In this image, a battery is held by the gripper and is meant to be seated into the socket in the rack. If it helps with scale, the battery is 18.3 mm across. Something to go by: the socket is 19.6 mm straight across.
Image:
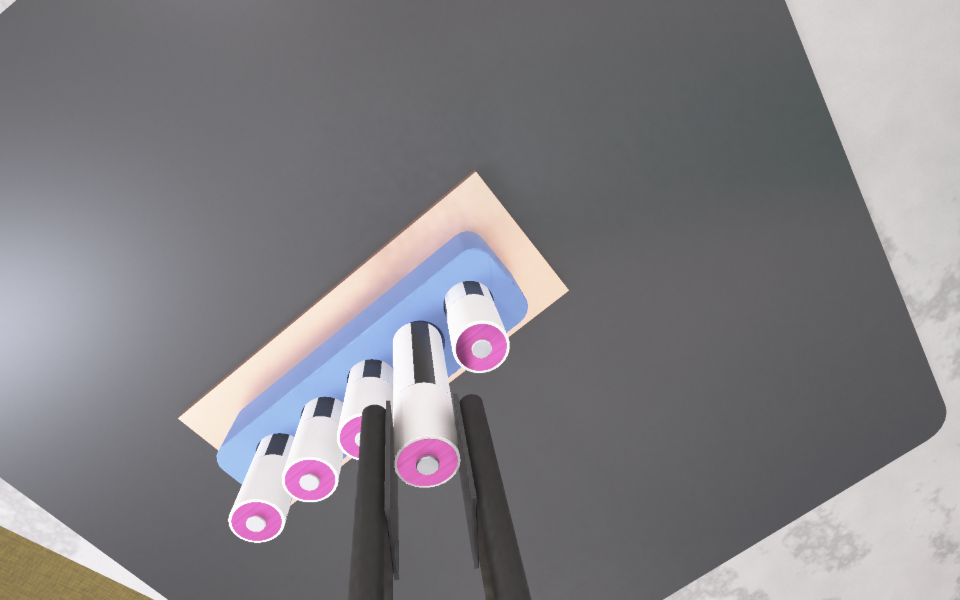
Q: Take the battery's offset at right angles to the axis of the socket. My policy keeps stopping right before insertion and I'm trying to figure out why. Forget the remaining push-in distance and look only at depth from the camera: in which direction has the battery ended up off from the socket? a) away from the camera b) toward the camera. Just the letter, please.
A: b
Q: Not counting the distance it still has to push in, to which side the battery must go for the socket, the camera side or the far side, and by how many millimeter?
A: To the far side, 3 mm.
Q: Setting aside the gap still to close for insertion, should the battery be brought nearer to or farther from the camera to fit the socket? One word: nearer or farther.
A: farther
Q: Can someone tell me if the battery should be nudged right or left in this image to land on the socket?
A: It should be nudged right.
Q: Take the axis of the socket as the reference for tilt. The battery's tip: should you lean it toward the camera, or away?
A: away
